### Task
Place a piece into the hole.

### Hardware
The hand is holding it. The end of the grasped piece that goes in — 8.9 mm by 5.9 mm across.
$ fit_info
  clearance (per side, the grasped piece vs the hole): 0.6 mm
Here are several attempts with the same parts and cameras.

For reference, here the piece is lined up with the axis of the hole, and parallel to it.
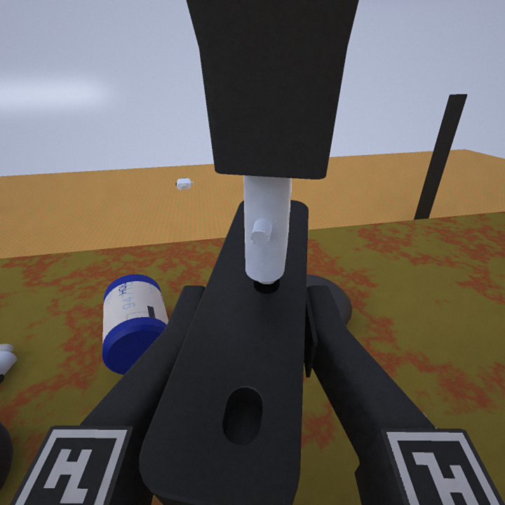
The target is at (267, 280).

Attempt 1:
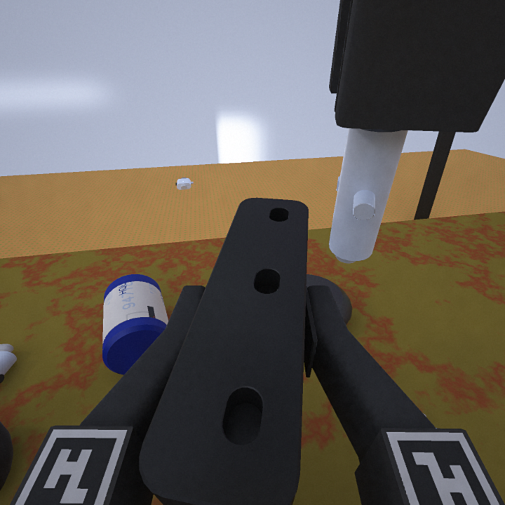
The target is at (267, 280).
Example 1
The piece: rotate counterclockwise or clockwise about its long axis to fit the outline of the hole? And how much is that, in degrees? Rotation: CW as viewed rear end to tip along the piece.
counterclockwise, 7.0°
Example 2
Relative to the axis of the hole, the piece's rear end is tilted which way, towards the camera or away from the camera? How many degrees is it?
towards, 4.8°
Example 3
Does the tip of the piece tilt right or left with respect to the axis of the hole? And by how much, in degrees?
right, 1.6°
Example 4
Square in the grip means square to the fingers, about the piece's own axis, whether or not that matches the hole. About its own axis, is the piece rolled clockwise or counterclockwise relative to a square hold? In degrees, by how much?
clockwise, 7.1°

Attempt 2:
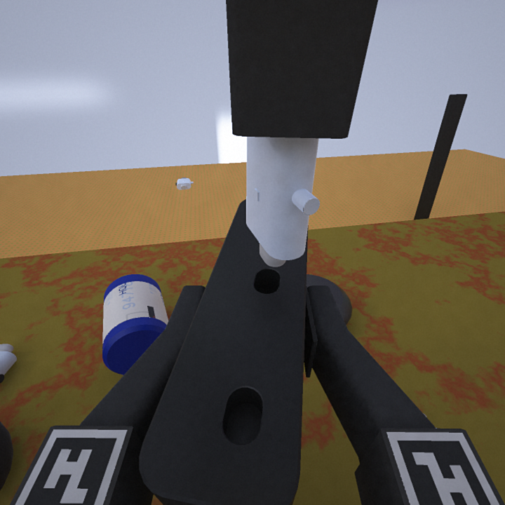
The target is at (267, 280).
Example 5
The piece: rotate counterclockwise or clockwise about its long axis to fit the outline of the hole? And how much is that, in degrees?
clockwise, 31.5°
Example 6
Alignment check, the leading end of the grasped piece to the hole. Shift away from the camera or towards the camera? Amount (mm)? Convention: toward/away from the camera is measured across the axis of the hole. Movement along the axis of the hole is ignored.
towards, 1.1 mm
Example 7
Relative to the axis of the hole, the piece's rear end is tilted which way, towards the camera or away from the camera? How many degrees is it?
away, 1.5°
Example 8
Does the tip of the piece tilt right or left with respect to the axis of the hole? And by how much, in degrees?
left, 0.9°
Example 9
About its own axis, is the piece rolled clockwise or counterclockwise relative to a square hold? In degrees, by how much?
counterclockwise, 25.6°

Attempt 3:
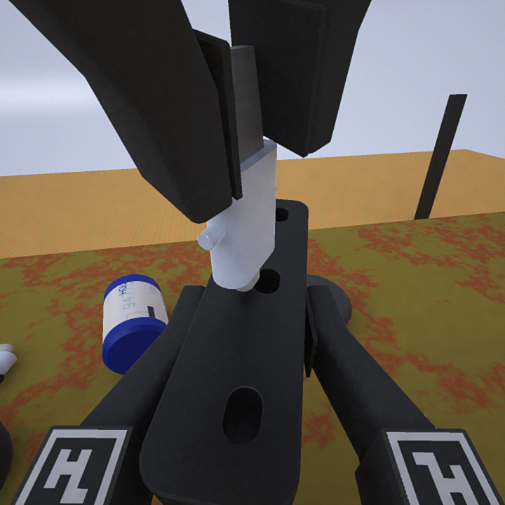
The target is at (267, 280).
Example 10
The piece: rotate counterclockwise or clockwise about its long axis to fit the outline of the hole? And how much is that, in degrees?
counterclockwise, 18.6°
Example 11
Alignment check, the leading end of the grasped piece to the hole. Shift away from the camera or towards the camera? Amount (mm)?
away, 3.0 mm
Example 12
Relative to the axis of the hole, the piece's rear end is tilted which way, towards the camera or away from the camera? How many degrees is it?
0.0°
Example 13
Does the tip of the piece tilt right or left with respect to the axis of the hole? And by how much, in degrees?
0.0°
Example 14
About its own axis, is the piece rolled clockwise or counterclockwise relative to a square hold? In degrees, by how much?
counterclockwise, 20.6°

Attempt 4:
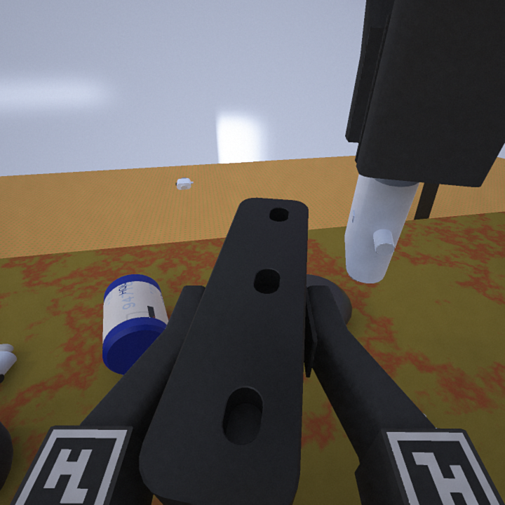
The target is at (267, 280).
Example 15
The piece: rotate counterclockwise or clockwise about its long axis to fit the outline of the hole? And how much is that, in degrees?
counterclockwise, 1.6°
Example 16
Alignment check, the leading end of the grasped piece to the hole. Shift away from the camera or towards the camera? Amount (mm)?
towards, 10.1 mm
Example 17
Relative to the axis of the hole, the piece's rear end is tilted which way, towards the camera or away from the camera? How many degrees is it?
towards, 6.4°
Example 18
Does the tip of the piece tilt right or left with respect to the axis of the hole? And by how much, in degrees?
right, 1.1°
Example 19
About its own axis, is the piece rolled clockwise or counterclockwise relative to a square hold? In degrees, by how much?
clockwise, 0.3°

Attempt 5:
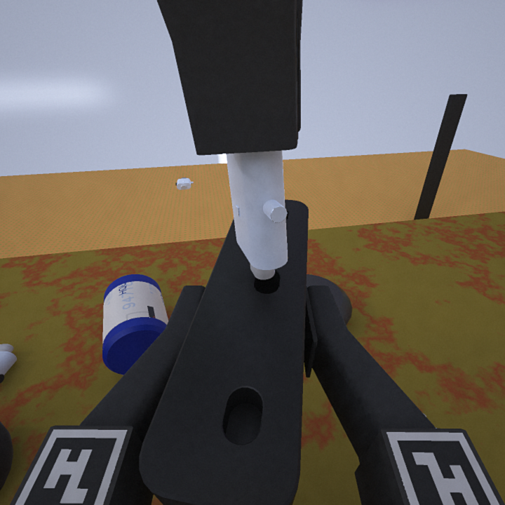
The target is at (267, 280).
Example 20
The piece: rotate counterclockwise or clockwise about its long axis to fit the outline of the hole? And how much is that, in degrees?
clockwise, 28.2°
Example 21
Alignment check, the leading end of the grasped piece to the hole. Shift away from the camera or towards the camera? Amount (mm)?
towards, 1.0 mm
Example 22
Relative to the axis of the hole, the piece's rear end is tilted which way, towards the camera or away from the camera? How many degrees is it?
away, 8.2°
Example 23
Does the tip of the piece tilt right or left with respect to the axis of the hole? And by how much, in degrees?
right, 5.0°
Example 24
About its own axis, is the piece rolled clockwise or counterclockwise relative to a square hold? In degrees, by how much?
counterclockwise, 28.2°

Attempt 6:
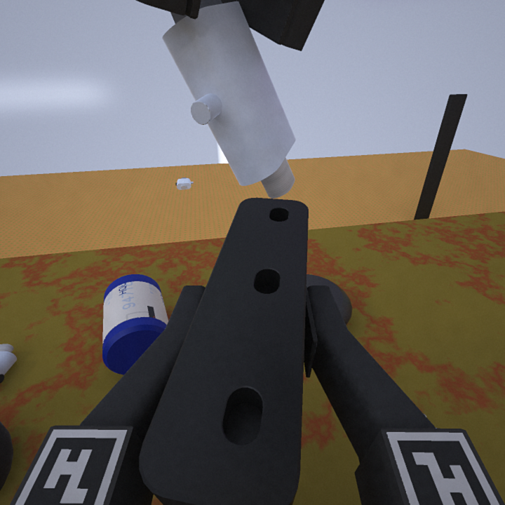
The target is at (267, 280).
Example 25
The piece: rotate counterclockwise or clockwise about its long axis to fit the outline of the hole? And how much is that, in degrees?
counterclockwise, 11.6°
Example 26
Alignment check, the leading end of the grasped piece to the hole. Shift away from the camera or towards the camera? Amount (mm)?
towards, 3.1 mm
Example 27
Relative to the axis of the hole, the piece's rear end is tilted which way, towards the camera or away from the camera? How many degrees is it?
away, 3.2°
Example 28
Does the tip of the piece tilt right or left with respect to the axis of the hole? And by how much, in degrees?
right, 26.4°

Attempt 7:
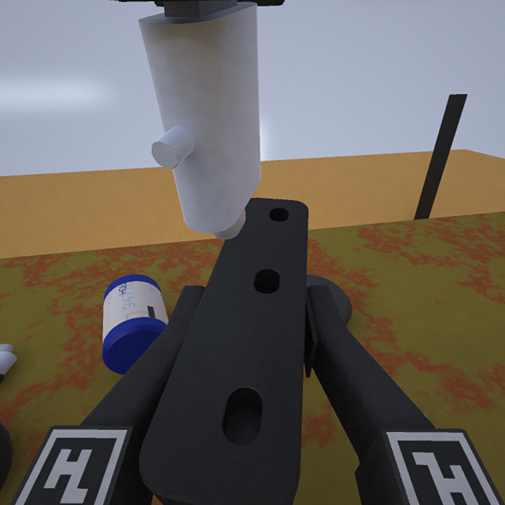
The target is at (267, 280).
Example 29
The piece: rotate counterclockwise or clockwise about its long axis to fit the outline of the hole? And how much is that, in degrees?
counterclockwise, 10.2°
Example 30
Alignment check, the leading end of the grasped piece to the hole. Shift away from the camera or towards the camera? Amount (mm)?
away, 8.7 mm
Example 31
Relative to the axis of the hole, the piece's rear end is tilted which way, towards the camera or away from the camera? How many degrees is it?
towards, 6.4°
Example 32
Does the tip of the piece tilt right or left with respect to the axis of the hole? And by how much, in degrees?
right, 1.1°
